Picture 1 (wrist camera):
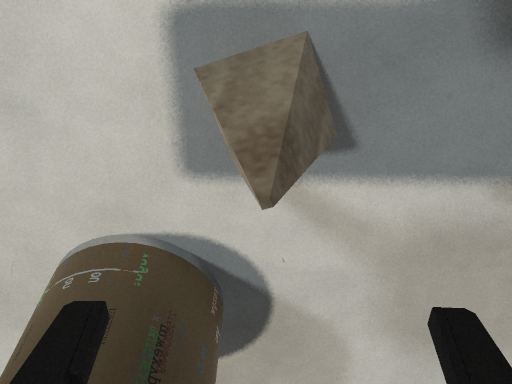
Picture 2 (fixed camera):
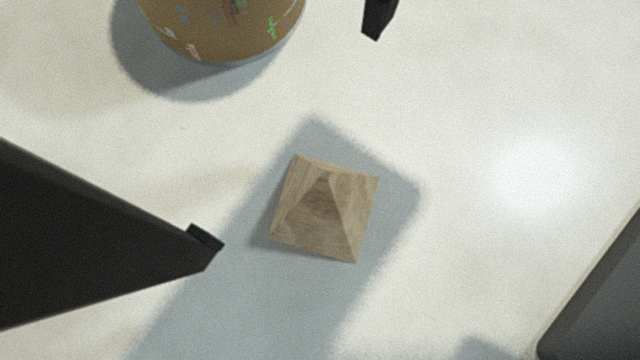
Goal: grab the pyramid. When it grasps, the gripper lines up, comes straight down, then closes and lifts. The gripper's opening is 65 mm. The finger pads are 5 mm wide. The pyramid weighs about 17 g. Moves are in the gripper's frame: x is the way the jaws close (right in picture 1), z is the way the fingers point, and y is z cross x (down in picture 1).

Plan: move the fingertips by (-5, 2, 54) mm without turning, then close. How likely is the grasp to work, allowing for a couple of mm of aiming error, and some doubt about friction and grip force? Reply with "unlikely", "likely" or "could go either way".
unlikely

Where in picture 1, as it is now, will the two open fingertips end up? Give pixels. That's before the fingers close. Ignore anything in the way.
(140, 173) and (361, 176)

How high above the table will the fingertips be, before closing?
28 mm

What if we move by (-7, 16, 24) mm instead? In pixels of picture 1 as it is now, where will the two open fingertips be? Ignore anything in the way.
(119, 280) and (367, 284)

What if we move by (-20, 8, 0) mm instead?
(23, 332) and (327, 338)

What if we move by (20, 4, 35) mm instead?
(221, 220) and (469, 223)

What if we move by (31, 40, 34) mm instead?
(262, 316) and (478, 320)

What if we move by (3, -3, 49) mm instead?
(163, 168) and (395, 170)

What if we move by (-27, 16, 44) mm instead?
(66, 230) and (285, 233)

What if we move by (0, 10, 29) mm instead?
(145, 251) and (392, 255)
